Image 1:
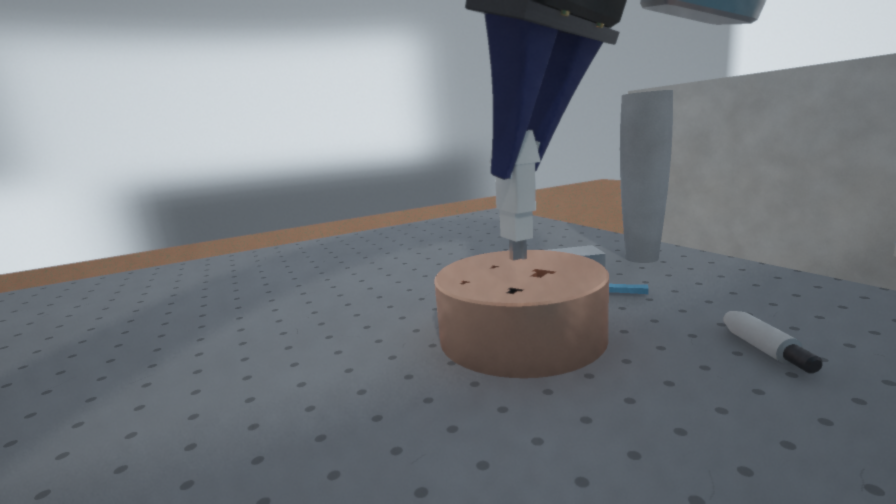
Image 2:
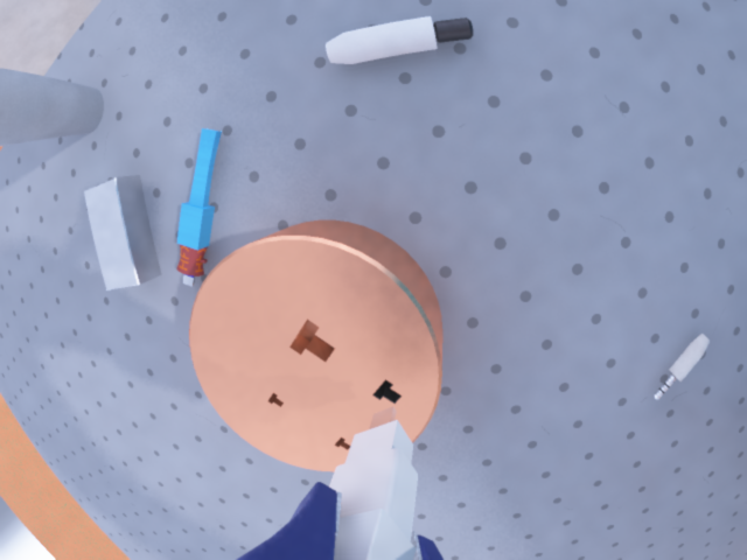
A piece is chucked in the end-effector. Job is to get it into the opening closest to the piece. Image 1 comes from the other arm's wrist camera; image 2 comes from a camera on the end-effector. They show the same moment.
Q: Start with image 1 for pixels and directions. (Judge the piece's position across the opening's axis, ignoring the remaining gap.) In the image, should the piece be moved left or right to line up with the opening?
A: Left

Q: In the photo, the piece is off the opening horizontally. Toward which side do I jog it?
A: The left side

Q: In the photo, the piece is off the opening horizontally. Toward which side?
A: The right side

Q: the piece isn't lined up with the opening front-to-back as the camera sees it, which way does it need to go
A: back, away from the camera

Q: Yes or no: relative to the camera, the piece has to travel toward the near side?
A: No
